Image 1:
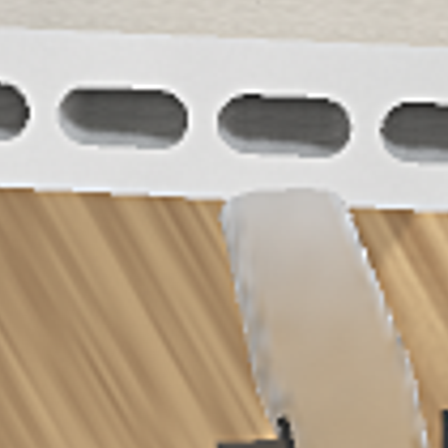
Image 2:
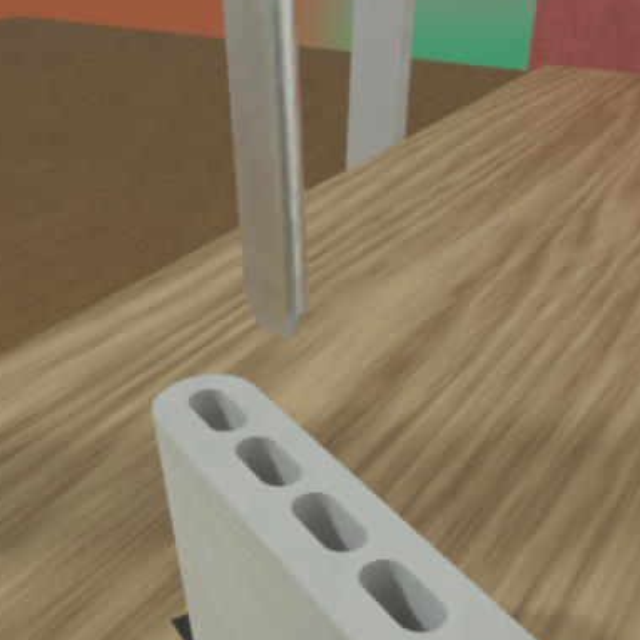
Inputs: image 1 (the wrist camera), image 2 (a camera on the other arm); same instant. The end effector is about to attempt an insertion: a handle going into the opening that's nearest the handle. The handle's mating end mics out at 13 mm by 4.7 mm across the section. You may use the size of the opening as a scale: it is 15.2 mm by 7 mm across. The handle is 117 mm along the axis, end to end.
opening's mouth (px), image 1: [283, 126]
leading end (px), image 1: [279, 202]
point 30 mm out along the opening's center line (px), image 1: [281, 185]
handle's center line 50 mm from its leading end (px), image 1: [341, 401]
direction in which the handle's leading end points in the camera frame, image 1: [0.04, -0.18, 0.98]
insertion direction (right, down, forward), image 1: [0.15, -0.10, 0.98]
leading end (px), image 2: [277, 328]
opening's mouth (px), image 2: [268, 460]
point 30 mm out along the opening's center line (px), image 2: [250, 284]
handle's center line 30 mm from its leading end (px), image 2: [264, 110]
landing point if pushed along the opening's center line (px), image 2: [288, 453]
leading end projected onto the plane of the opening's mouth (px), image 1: [281, 157]
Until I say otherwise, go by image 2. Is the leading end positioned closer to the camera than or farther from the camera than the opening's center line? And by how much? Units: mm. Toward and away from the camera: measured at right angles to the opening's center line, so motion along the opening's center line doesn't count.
farther, 1.5 mm
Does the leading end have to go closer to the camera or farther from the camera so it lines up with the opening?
closer
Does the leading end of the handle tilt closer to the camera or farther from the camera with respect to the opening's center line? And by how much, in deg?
closer, 8°
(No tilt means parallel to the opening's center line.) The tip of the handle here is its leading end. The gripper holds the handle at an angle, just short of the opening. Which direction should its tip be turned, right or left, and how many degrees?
Right, 2 degrees
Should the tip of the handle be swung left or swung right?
It should be swung right.
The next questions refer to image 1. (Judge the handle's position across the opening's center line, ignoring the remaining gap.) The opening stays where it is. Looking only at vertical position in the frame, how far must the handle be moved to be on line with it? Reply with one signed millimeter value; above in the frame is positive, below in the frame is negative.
+3.6 mm
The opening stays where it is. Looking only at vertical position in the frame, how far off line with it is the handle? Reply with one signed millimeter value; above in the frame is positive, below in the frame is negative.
-3.6 mm
